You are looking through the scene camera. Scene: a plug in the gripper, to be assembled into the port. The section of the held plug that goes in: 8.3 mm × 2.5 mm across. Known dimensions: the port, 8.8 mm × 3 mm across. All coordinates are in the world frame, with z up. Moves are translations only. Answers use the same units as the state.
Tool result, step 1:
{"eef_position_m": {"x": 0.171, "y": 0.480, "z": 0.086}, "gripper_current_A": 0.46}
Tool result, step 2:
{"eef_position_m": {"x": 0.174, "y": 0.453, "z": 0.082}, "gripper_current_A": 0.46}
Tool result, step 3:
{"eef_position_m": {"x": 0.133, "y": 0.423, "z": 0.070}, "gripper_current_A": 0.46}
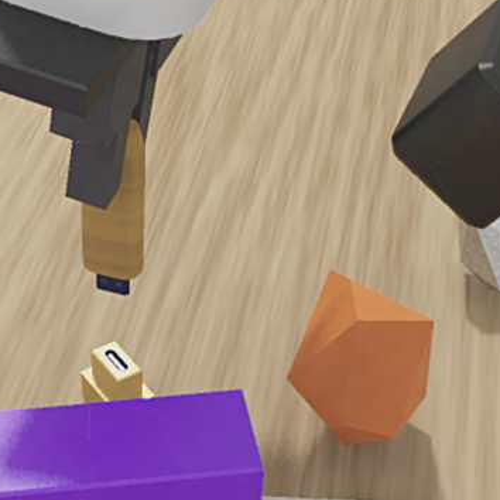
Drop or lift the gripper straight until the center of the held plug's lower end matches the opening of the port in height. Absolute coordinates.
{"x": 0.133, "y": 0.423, "z": 0.048}

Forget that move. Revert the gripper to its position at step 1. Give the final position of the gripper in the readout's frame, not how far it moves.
{"x": 0.171, "y": 0.480, "z": 0.086}

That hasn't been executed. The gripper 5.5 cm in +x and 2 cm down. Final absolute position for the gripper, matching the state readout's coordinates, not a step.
{"x": 0.188, "y": 0.423, "z": 0.050}
